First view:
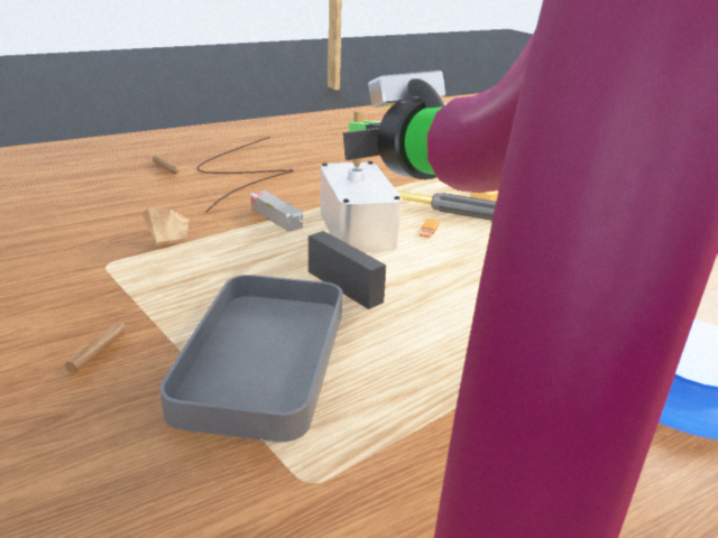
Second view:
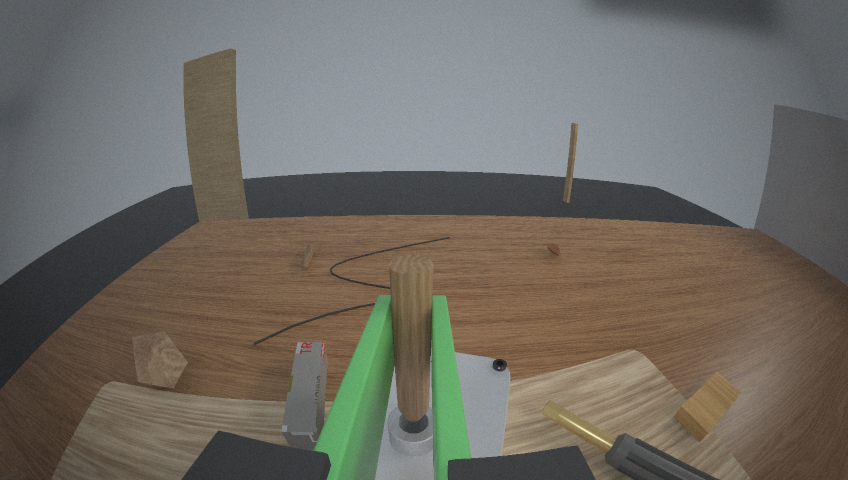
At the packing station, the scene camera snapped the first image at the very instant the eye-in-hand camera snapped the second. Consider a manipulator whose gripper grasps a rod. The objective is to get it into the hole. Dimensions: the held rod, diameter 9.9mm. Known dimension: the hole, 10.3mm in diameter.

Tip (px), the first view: (356,166)
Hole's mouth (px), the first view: (356,170)
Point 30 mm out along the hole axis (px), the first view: (357,141)
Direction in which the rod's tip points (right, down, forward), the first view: [-0.04, 0.88, 0.47]
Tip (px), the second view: (413,415)
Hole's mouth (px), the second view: (413,421)
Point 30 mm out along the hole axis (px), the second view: (411,360)
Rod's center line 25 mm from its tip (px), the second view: (412,364)
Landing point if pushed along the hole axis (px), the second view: (413,421)
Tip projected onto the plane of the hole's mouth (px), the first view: (356,170)
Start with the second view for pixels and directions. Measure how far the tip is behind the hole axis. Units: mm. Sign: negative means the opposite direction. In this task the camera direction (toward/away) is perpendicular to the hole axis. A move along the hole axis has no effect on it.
0
